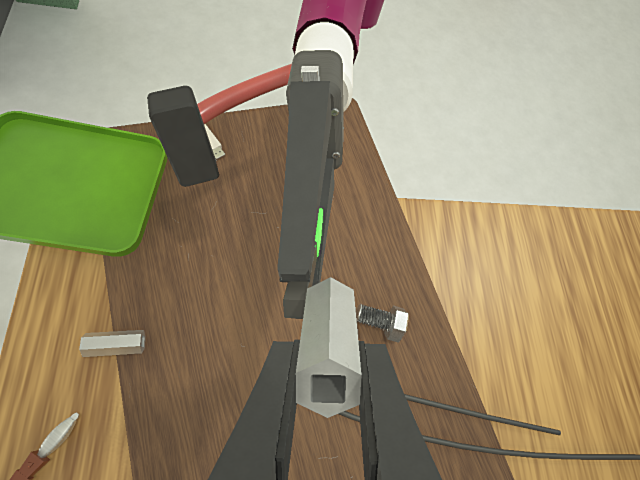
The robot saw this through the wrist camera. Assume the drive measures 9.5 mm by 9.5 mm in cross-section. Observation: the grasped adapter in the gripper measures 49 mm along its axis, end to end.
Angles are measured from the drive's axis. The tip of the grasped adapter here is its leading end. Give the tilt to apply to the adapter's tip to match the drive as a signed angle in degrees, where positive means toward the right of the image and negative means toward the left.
+2°
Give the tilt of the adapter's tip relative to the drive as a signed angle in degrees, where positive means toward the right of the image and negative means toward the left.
-2°
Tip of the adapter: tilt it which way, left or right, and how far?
2° to the right
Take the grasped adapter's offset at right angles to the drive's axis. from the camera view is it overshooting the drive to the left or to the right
to the right
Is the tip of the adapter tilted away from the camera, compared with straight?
Yes
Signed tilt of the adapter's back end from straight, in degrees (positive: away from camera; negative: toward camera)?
-7°
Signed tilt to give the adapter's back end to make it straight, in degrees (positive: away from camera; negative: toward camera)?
+7°
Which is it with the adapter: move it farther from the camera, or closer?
Move it farther from the camera, 8 mm.
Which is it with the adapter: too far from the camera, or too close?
Too close to the camera, 8 mm.
